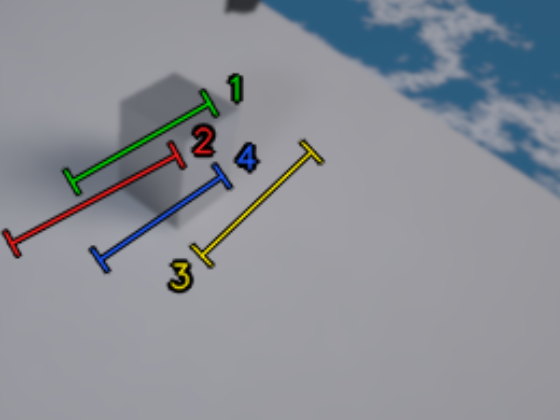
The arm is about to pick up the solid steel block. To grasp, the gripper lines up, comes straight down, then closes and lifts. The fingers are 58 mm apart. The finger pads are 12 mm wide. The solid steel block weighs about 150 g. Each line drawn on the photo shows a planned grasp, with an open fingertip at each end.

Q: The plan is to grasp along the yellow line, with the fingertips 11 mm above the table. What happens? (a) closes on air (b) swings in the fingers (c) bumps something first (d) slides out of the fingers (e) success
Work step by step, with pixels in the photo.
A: Open fingertips: (201, 255) and (311, 152)
Way in: clear.
Between the pads: nothing. They close 8 mm to the side of it.
Answer: a
